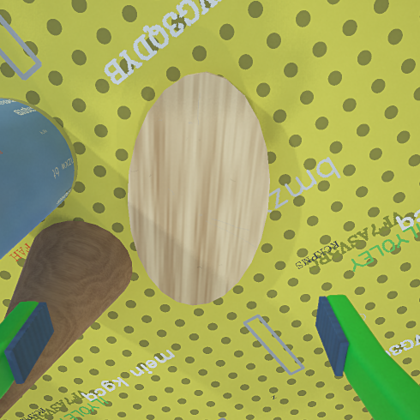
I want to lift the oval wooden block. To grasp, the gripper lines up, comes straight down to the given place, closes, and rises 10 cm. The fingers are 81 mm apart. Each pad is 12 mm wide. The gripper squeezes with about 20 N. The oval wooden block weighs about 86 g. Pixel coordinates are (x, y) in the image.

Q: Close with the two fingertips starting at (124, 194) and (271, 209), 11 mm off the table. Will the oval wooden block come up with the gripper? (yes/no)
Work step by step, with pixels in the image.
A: Way in: clear.
The fingers overlap it by 8 mm from their tips.
Width at the pads: 73 mm
Once gripped, the pads press on it head-on.
Weight: about 86 g
Center of mass: (199, 199), 2 mm horizontally from the middle of where it's gripped
The pads can hold that.
Answer: yes
